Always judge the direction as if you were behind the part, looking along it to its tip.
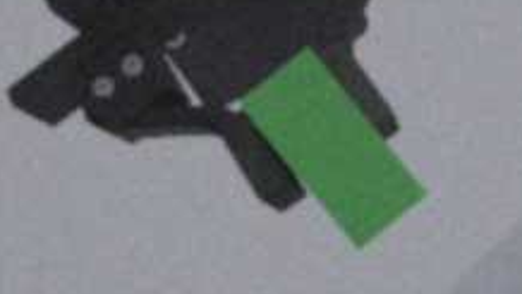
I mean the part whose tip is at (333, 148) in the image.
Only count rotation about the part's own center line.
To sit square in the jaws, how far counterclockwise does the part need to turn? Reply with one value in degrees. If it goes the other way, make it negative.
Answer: 4
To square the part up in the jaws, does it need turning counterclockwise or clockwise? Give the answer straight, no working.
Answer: counterclockwise
